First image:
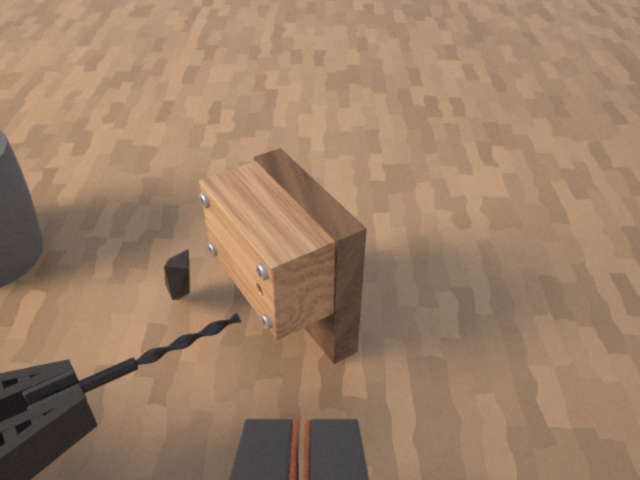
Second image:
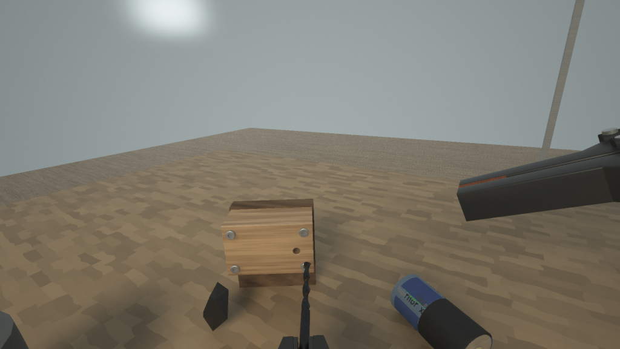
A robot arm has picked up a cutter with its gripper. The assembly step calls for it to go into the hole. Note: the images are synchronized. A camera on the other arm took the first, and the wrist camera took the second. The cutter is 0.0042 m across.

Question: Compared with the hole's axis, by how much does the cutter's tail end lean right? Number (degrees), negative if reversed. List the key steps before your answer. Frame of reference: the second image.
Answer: Leading end at [307, 263]
50 mm back along its center line: [304, 338]
If it were straight, that would be at [308, 336]
The difference has a component of 3.4 px left
At about 2.38 px/mm, that's 3.4 / 2.38 = 1.4 mm
Its tail end leans asin(1.4 / 50) = 2° that way, so its leading end points right
Answer: -2
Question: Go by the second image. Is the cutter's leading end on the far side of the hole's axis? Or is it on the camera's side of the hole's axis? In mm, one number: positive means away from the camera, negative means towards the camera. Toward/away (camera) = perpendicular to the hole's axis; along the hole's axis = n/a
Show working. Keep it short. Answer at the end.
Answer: The second image: leading end at [307, 263], hole at [296, 251]
The first image: leading end at [238, 317], hole at [259, 290]
Let g be the gap along the axis, d the offset away from the second image's camera, and s the offset to the right in the second image
s ≈ 6.8 mm
In the second image it looks 6.4 mm out along the axis: 0.55 g + 0.83 d - 0.03 s = 6.4
In the first image it looks 10.0 mm out along the axis: 0.96 g + 0.23 d - 0.18 s = 10.0
Solving: g = 11.6 mm, d = 0.2 mm
Answer: 0.2
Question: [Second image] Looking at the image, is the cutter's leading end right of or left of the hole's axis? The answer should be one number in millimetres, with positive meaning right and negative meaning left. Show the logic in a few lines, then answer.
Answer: Leading end at [307, 263], hole at [296, 251]
Gap along the axis ≈ 11.6 mm
Pushed straight in, it lands at [307, 251]
Its miss has a component of 10.8 px right
Scale that way ≈ 1.59 px/mm
Offset = 10.8 / 1.59 = 6.8 mm
Answer: 6.8
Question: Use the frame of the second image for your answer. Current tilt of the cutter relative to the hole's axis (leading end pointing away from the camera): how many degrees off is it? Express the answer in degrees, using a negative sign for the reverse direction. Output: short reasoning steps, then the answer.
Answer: If it were straight, the cutter would be seen about 36° from end-on
It's seen about 37° from end-on
Its tail end leans 37 - 36 = 1° away from the camera, so its leading end points towards the camera
Answer: -1
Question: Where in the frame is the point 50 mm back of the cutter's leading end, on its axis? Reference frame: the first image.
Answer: [89, 383]
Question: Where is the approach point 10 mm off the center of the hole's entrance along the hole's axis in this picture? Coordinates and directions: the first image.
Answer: [233, 301]
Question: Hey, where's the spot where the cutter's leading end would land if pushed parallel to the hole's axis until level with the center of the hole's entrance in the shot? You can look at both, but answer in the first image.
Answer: [269, 303]
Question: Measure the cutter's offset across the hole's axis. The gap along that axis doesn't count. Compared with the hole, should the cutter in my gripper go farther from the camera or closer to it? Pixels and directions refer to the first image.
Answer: It should go farther from the camera.
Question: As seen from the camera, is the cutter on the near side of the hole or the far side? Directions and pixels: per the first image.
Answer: near
